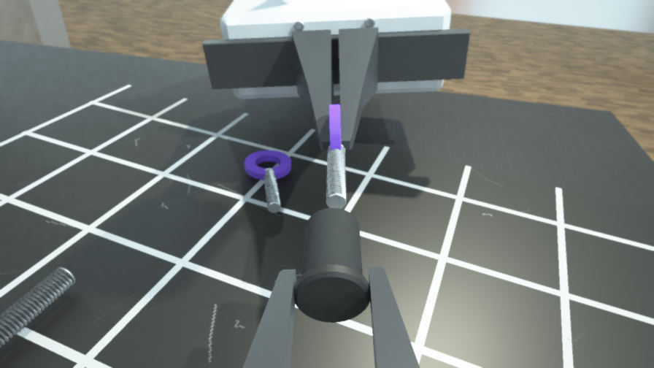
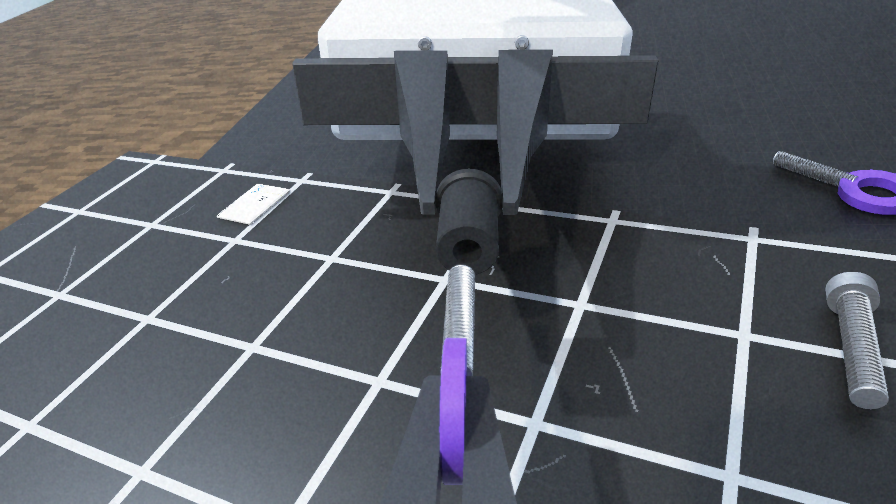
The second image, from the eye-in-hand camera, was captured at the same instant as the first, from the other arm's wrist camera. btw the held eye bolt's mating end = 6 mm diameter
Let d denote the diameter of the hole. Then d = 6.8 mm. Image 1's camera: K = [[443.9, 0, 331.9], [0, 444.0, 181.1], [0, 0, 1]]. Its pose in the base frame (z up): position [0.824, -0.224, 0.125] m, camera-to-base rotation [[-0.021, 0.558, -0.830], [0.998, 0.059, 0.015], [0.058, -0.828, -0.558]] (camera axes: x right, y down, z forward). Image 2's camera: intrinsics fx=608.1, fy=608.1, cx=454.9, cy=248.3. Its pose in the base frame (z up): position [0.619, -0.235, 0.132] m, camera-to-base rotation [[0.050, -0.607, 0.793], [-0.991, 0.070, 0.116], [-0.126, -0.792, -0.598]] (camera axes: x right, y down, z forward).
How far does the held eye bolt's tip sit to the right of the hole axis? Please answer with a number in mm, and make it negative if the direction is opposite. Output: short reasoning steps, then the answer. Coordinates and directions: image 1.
Tip at (336, 202), hole at (332, 227)
Gap along the axis ≈ 10.0 mm
Pushed straight in, it lands at (336, 225)
Its miss has a component of 3.5 px to the right
Scale that way ≈ 3.66 px/mm
Offset = 3.5 / 3.66 = 1.0 mm
So: 1.0
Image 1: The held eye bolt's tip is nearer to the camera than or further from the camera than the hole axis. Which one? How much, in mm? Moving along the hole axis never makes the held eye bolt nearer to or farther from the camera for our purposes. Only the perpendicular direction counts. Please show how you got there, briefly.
Image 1: tip at (336, 202), hole at (332, 227)
Image 2: tip at (461, 275), hole at (467, 251)
Let g be the gap along the axis, d the offset away from image 1's camera, and s the offset to the right in image 1
s ≈ 1.0 mm
In image 1 it looks 7.3 mm out along the axis: 0.67 g - 0.74 d = 7.3
In image 2 it looks 5.2 mm out along the axis: 0.58 g + 0.81 d + 0.07 s = 5.2
Solving: g = 10.0 mm, d = -0.8 mm
So: 0.8 mm nearer
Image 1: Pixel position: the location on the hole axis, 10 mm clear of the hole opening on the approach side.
(332, 204)
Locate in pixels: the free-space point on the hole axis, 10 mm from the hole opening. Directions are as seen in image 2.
(466, 278)
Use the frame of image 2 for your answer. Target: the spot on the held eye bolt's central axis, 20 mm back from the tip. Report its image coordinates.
(458, 339)
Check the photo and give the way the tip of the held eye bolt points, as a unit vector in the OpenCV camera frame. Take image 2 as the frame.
[0.04, -0.58, 0.82]
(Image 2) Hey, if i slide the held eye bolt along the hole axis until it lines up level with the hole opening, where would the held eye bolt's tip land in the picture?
(462, 248)
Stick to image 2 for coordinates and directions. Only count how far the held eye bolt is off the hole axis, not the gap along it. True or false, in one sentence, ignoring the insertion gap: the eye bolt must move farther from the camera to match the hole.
True, it must move farther from the camera.
